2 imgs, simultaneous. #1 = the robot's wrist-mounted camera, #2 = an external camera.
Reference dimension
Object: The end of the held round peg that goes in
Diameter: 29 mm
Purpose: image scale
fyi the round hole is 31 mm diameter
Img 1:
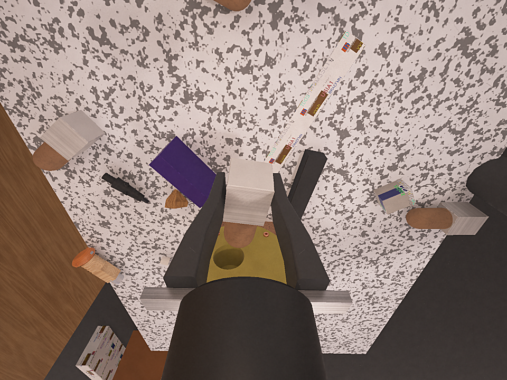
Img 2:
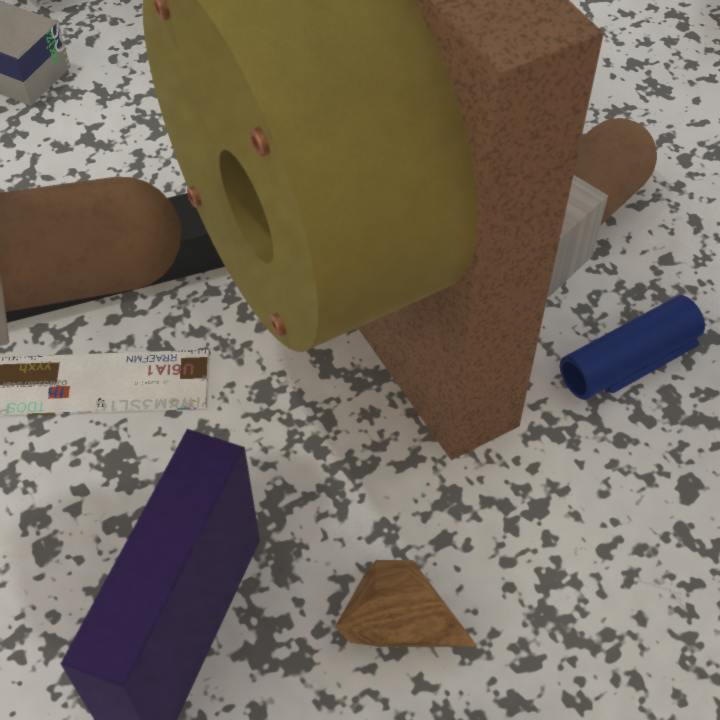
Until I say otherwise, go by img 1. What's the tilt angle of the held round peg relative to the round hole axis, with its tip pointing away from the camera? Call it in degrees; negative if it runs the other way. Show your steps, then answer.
If it were straight, the held round peg would be seen about 44° from end-on
It's seen about 34° from end-on
Its back end leans 44 - 34 = 10° nearer to the camera, so its tip points further from the camera
Answer: 10
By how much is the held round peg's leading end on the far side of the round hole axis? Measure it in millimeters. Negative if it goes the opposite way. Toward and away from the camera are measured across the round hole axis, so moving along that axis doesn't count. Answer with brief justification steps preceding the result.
Img 1: tip at [237, 240], round hole at [228, 256]
Img 2: tip at [177, 225], round hole at [245, 207]
Let g be the gap along the axis, d the offset away from img 1's camera, and s the offset to the right in img 1
s ≈ 9.1 mm
In img 1 it looks 14.1 mm out along the axis: 0.64 g + 0.77 d - 0.02 s = 14.1
In img 2 it looks 18.1 mm out along the axis: 0.97 g + 0.17 d + 0.18 s = 18.1
Solving: g = 16.1 mm, d = 5.2 mm
Answer: 5.2
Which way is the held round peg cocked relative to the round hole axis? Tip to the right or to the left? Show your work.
Tip at [237, 240]
50 mm back along its center line: [244, 206]
If it were straight, that would be at [236, 199]
The difference has a component of 7.1 px to the right
At about 1.19 px/mm, that's 7.1 / 1.19 = 6.0 mm
Its back end leans asin(6.0 / 50) = 7° that way, so its tip points to the left
Answer: Left
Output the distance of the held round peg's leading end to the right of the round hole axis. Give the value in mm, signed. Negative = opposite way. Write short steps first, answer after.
Tip at [237, 240], round hole at [228, 256]
Gap along the axis ≈ 16.0 mm
Pushed straight in, it lands at [237, 251]
Its miss has a component of 9.0 px to the right
Scale that way ≈ 0.99 px/mm
Offset = 9.0 / 0.99 = 9.1 mm
Answer: 9.1
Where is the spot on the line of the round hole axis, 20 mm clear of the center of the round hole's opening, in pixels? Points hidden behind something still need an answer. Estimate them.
[228, 242]
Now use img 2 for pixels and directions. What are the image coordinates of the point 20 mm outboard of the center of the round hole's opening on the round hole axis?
[174, 236]
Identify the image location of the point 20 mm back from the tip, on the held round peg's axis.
[101, 237]
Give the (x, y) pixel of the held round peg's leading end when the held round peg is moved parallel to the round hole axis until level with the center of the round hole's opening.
[233, 203]
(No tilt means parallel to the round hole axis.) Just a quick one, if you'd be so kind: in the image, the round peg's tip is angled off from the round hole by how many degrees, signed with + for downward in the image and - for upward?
+12°
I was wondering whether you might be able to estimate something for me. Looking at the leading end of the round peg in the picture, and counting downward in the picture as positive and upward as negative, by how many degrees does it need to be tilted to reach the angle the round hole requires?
-12°
